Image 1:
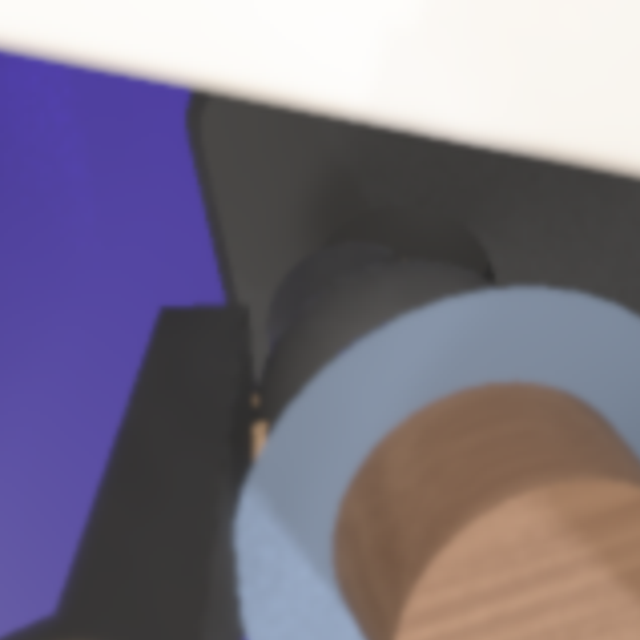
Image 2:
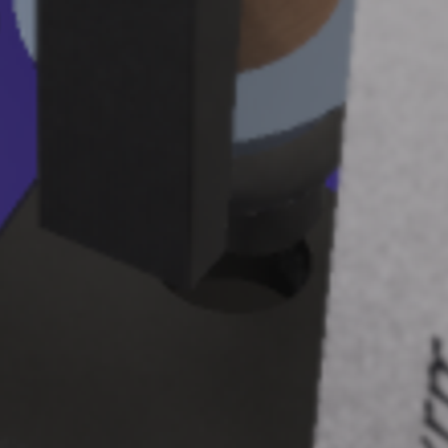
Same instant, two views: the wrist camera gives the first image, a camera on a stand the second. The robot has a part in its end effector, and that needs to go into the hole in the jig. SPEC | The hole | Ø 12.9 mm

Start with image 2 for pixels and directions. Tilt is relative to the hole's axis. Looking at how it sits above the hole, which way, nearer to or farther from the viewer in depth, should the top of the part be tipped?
Away from the viewer

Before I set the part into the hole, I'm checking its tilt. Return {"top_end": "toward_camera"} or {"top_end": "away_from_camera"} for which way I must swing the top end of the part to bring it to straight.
{"top_end": "away_from_camera"}

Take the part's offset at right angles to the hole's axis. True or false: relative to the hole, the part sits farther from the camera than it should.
True

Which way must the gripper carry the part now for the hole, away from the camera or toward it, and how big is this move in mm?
Toward the camera, 4 mm.

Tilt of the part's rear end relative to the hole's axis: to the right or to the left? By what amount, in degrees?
left, 8°

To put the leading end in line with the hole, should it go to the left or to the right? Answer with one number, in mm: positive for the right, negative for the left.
-2

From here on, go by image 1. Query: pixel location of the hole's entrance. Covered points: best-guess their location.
(402, 290)

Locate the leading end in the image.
(344, 314)

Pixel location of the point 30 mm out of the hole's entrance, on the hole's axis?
(400, 511)

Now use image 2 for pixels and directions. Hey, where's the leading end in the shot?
(257, 199)

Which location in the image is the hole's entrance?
(232, 258)

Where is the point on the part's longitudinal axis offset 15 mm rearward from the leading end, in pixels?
(238, 90)

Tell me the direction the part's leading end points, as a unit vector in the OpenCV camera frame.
[0.13, 0.62, 0.77]

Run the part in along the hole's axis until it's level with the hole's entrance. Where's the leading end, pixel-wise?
(254, 229)

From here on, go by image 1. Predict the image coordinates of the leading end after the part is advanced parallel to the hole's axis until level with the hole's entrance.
(345, 293)
